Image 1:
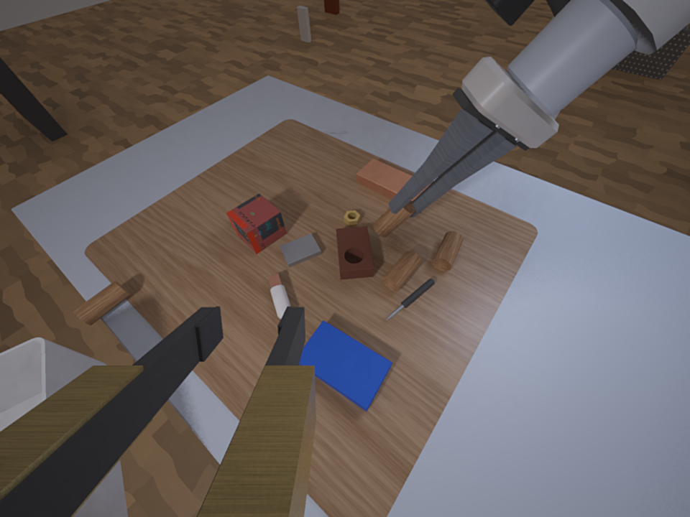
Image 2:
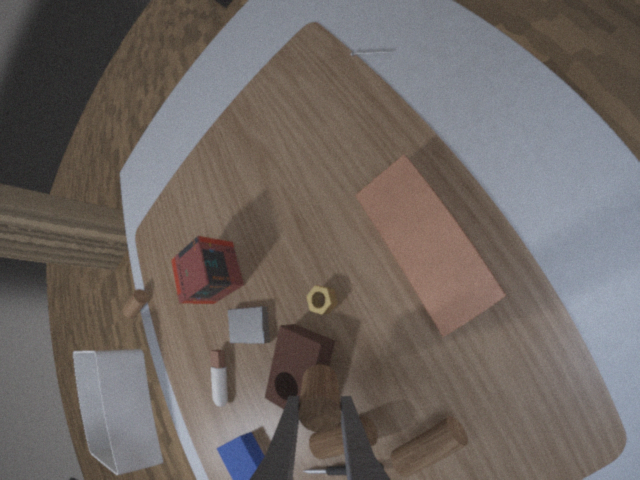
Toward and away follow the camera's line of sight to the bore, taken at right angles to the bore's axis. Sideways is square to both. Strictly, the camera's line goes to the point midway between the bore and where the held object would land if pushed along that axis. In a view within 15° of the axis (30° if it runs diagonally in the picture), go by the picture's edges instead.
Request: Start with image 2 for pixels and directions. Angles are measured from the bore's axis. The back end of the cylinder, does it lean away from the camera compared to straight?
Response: No
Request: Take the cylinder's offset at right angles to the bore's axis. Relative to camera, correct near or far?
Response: Far
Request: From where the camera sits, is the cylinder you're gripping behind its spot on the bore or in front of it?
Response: In front
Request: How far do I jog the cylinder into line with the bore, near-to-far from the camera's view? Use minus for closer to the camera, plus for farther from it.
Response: +42.7 mm
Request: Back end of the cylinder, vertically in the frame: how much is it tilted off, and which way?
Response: 22.3°, down
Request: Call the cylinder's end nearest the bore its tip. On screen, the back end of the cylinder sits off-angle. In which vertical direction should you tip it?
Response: Up
